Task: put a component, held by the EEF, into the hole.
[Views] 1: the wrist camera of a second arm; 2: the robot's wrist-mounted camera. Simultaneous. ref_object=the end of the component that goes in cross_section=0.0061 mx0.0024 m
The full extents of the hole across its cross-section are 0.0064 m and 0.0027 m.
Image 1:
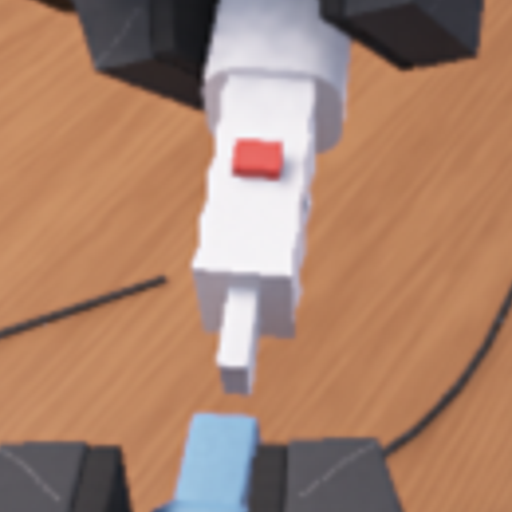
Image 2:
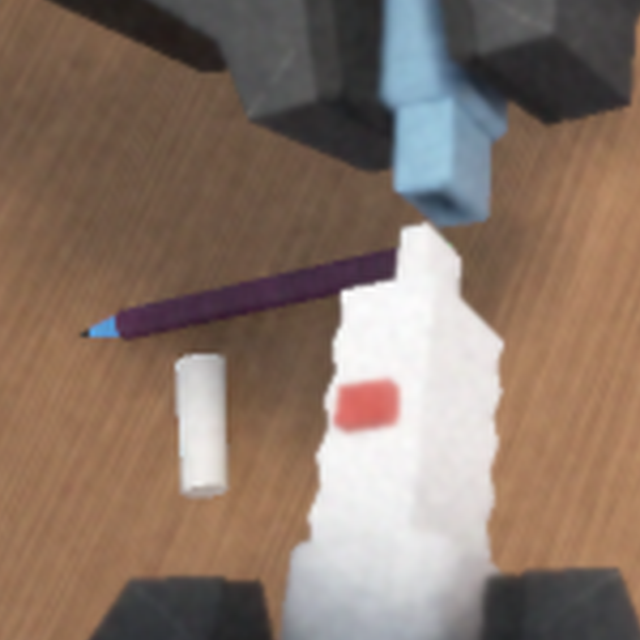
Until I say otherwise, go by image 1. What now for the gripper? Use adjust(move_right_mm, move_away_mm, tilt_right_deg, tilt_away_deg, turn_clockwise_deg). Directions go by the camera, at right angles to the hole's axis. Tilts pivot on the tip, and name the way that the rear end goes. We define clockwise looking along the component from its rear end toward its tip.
adjust(0.8, 2.3, 3, 9, 4)
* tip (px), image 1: (234, 380)
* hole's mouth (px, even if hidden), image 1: (232, 442)
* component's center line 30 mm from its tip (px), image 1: (278, 83)
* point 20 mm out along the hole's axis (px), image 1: (270, 246)
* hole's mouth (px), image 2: (442, 207)
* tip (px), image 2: (432, 243)
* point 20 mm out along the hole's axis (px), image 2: (435, 443)
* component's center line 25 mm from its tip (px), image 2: (402, 546)
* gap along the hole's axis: 4.2 mm
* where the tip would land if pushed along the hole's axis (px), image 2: (433, 196)
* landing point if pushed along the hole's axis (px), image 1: (225, 426)

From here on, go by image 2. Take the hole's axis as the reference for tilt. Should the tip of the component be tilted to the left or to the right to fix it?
The tip should be tilted to the left.

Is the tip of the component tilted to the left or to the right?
The tip is tilted to the right.
